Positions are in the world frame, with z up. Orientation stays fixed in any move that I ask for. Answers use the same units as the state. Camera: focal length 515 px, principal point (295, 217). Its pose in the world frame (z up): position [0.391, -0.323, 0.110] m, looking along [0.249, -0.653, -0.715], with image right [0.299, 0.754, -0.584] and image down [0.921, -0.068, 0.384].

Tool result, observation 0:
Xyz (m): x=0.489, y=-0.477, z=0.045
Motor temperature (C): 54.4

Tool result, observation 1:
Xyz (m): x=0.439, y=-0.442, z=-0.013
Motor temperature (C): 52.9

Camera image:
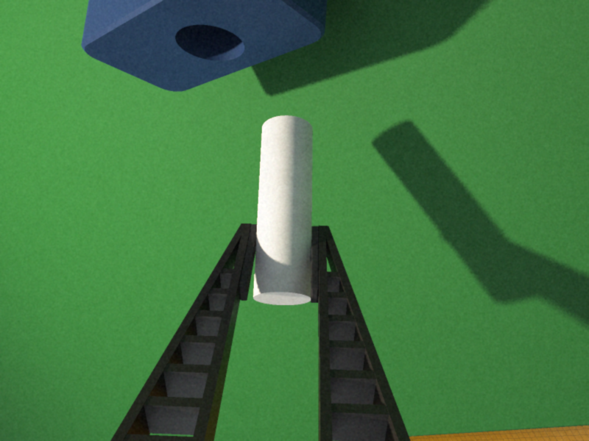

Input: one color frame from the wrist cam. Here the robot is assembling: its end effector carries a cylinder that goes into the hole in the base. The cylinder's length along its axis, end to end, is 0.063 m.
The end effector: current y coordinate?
-0.442
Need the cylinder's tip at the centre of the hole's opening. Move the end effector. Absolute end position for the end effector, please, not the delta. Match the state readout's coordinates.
x=0.403, y=-0.451, z=0.002
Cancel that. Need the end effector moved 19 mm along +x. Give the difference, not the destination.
x=0.019, y=0.000, z=0.000
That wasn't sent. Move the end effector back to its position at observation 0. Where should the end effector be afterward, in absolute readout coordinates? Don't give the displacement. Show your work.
Now at x=0.439, y=-0.442, z=-0.013
Move by x=0.050, y=-0.035, z=0.058
x: 0.439 + 0.050 = 0.489
y: -0.442 - 0.035 = -0.477
z: -0.013 + 0.058 = 0.045
So: x=0.489, y=-0.477, z=0.045
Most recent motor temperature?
52.9 C
